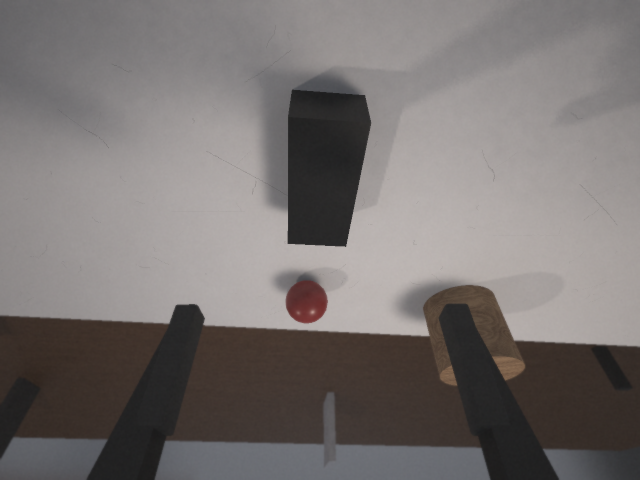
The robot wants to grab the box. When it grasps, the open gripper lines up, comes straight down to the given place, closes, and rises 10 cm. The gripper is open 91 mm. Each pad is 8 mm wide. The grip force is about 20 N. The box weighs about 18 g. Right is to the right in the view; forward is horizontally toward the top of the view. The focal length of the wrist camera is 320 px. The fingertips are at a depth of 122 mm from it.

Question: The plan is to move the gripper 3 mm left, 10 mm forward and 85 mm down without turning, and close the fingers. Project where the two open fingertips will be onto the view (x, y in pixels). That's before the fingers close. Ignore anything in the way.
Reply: (231, 161) and (400, 161)

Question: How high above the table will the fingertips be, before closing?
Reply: 5 mm

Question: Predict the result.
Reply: It's held firmly, and lifts cleanly.

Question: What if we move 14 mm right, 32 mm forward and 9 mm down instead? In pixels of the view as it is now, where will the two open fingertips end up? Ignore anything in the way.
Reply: (225, 235) and (505, 234)

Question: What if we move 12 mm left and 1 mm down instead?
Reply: (172, 309) and (409, 308)

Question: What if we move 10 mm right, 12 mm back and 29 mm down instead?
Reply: (246, 269) and (439, 269)

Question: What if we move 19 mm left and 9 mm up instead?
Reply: (143, 333) and (395, 333)

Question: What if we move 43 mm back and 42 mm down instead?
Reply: (240, 284) and (401, 284)

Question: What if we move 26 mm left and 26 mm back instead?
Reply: (158, 342) and (365, 341)

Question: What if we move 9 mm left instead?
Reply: (179, 311) and (418, 310)
